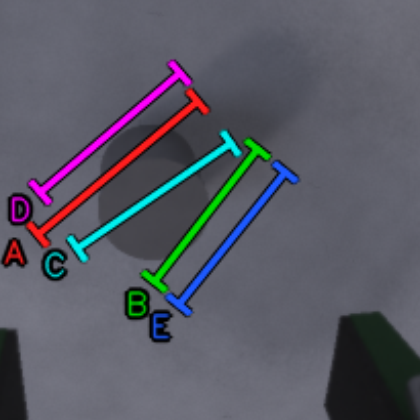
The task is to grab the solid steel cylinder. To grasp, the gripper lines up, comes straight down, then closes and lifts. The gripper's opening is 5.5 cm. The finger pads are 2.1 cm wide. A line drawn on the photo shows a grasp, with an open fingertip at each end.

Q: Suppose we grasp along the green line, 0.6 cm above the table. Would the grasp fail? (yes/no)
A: yes
